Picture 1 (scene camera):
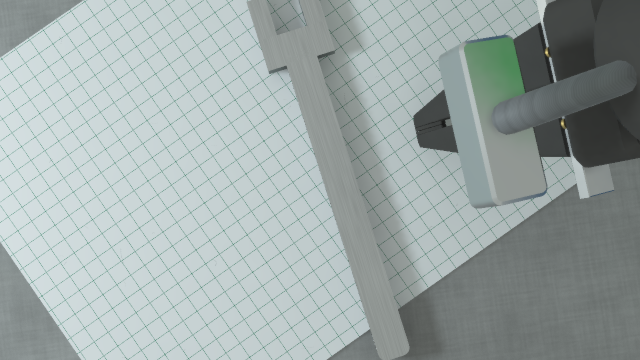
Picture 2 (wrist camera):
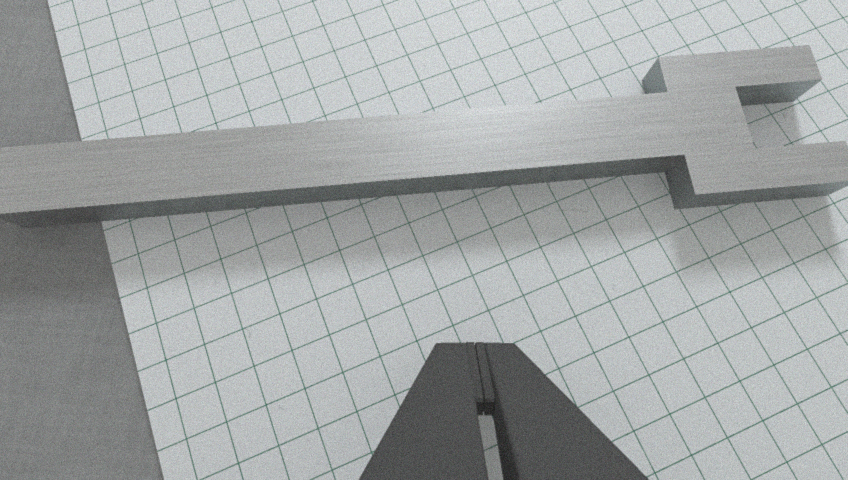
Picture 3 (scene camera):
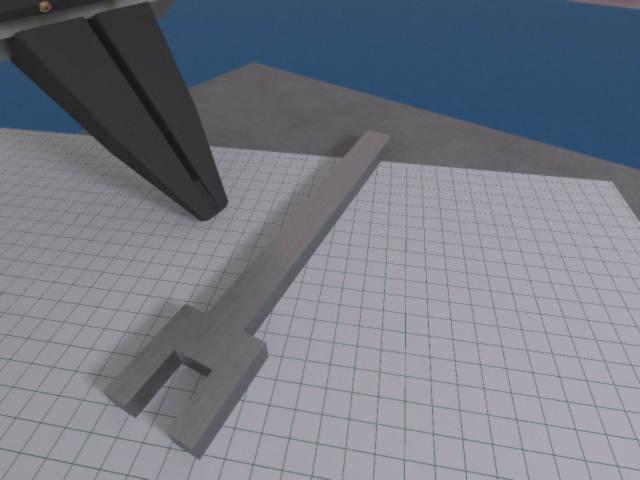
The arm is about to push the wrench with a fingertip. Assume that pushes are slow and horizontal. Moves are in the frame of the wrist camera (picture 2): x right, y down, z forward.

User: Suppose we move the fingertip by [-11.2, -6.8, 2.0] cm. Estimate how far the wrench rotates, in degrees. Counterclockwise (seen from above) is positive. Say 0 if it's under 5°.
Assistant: -14
